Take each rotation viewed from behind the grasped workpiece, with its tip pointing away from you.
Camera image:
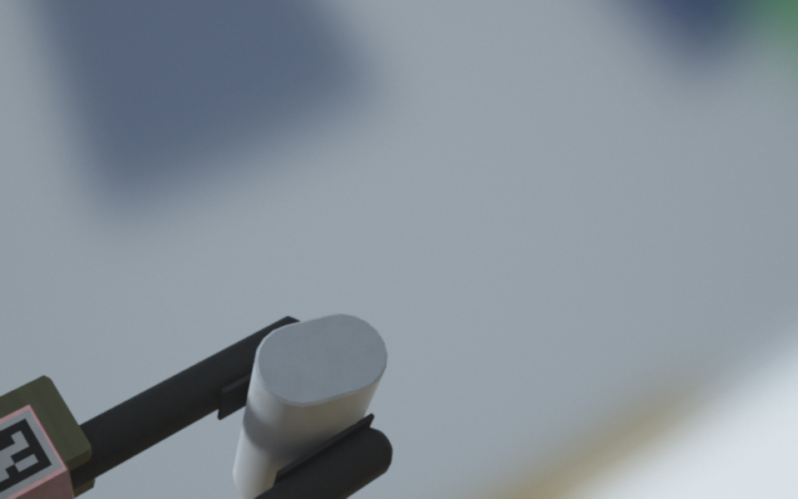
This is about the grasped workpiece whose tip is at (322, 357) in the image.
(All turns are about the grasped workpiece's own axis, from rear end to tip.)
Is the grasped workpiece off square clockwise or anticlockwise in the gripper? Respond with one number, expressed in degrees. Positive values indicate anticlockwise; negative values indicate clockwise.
+15

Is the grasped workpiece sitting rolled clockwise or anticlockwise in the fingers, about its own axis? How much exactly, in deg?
anticlockwise, 15°
